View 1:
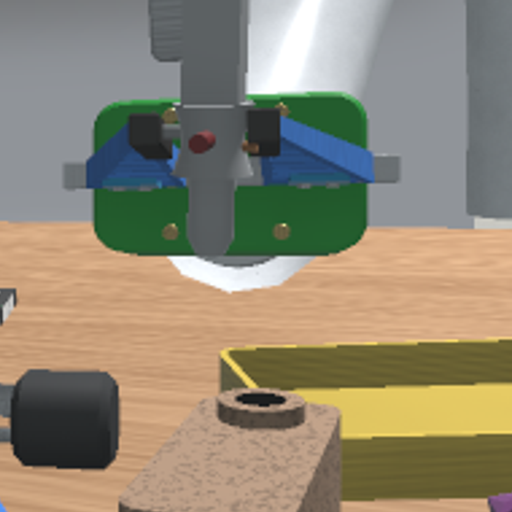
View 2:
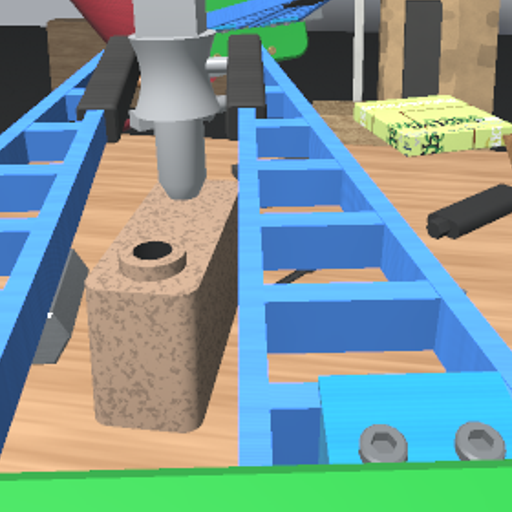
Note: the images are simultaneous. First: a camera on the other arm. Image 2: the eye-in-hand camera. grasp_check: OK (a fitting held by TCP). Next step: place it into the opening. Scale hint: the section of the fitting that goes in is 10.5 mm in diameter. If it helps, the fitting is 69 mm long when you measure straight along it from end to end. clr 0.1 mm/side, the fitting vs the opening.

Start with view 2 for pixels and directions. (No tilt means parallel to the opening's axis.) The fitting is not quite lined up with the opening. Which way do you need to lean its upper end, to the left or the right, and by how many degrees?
To the right, 1.8°
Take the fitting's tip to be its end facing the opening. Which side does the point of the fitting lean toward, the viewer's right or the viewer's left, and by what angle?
The viewer's right, 1.8°
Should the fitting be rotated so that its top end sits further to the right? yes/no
yes
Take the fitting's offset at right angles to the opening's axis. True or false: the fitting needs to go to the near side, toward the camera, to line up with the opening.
False
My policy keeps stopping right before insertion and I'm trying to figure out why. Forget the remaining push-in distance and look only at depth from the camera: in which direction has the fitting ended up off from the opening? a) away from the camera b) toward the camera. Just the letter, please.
b
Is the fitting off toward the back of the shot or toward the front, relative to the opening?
Toward the front
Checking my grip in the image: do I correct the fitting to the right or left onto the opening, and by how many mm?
Left, 8.1 mm
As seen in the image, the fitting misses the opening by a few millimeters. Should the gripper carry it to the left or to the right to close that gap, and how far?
To the left, 8.1 mm
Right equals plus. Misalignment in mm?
8.1 mm
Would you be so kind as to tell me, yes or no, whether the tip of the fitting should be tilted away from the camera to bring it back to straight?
Yes
